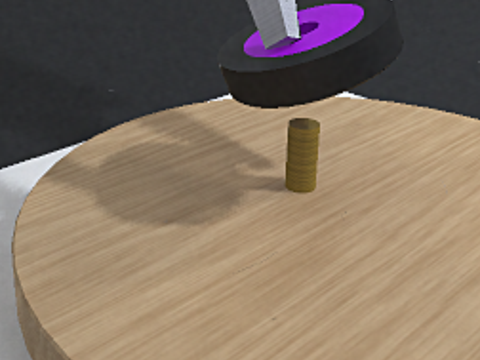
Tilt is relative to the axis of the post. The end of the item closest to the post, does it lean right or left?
It leans right.

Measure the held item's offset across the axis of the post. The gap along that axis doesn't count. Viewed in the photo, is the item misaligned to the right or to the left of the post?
Right

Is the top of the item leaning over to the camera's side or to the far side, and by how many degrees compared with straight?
To the camera's side, 5.6 degrees.

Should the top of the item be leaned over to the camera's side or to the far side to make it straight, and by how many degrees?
To the far side, 5.6 degrees.

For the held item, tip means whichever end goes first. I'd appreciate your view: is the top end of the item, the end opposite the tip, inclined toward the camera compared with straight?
Yes
